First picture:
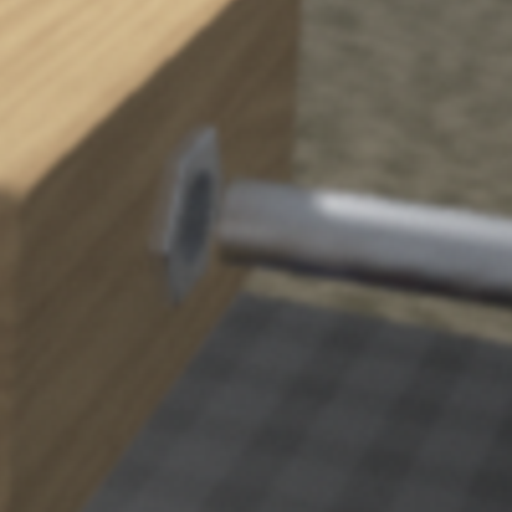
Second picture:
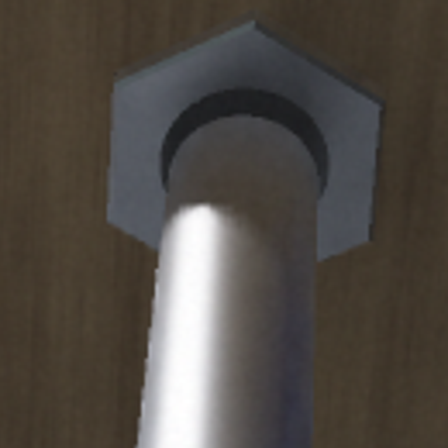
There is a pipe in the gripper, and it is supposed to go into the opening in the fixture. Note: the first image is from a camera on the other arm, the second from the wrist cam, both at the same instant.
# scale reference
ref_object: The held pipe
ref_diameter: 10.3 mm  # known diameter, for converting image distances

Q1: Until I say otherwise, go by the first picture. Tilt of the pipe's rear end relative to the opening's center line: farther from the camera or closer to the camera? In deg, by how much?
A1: 0.0 degrees
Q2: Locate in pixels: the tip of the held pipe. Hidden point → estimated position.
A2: [230, 220]
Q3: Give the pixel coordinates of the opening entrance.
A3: [196, 216]
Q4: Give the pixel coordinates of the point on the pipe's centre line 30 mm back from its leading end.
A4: [477, 259]
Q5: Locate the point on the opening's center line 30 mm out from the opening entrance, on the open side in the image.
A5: [442, 256]
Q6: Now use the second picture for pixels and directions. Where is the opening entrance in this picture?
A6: [244, 165]
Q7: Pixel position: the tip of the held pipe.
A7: [243, 183]
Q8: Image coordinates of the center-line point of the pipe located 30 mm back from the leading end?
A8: [227, 405]
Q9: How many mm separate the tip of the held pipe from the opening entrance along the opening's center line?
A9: 4.0 mm
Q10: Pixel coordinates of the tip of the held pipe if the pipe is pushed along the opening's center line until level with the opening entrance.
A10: [244, 157]
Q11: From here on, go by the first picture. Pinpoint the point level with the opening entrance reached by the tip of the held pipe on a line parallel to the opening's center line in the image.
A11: [198, 215]
